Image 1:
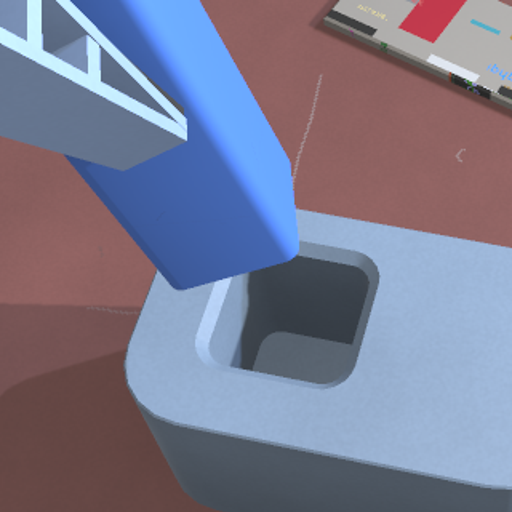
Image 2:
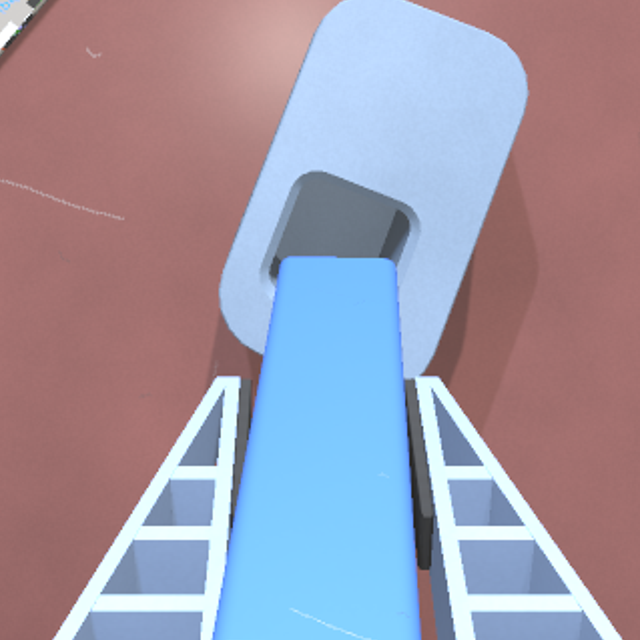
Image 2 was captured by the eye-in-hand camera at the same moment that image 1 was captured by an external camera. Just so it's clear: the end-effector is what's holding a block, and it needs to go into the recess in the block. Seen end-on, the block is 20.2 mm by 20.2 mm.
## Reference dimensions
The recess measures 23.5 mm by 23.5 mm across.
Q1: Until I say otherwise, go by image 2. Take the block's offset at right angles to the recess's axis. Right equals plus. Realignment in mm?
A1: 1.3 mm

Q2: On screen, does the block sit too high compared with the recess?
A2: No

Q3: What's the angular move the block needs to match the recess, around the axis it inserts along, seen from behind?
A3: 21.3 degrees clockwise

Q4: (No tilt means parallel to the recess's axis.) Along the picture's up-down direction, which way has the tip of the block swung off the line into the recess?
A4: Upward

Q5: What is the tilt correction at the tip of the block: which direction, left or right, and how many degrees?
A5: Left, 3.5°
